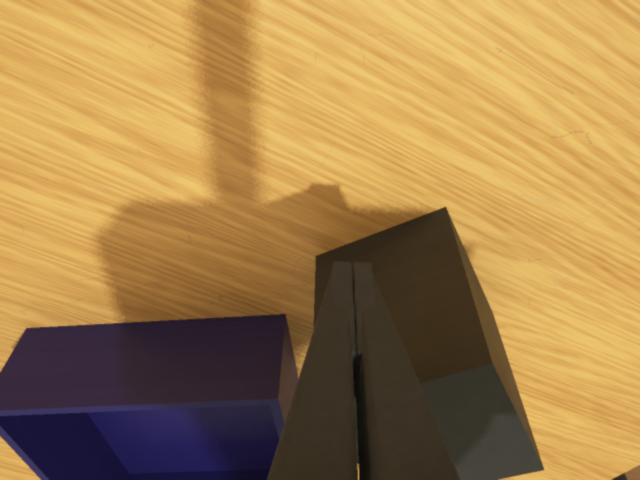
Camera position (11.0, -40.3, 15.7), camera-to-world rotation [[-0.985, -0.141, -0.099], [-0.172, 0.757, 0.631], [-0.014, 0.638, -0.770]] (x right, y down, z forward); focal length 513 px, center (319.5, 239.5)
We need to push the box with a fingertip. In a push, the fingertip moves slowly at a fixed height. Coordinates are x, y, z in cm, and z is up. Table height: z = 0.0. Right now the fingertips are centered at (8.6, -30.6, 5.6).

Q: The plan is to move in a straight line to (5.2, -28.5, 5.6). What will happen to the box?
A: It slides, and turns clockwise by about 15° (seen from above).

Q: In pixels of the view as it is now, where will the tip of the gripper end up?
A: (443, 346)

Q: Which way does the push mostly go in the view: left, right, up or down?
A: right

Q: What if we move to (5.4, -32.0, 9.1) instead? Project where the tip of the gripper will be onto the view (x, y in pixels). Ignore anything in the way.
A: (517, 372)
